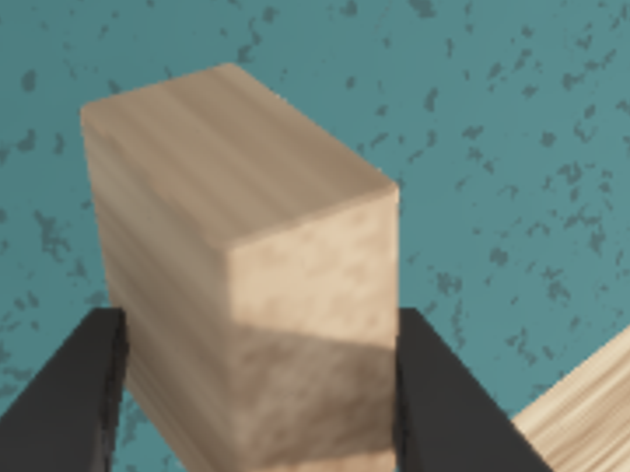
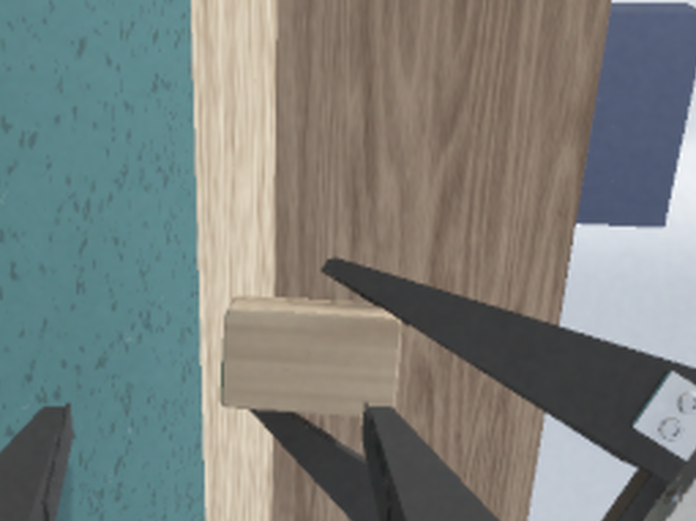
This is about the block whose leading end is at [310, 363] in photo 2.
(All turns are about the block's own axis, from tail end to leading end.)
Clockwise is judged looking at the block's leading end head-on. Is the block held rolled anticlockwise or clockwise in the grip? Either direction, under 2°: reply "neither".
Anticlockwise
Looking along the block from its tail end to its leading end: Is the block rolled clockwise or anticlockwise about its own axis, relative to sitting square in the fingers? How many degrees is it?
Clockwise, 28.7°
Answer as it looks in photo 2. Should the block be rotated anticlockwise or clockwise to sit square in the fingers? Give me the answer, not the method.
Clockwise
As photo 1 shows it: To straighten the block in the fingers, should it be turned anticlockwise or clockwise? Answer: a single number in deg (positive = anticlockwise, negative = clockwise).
-28.7
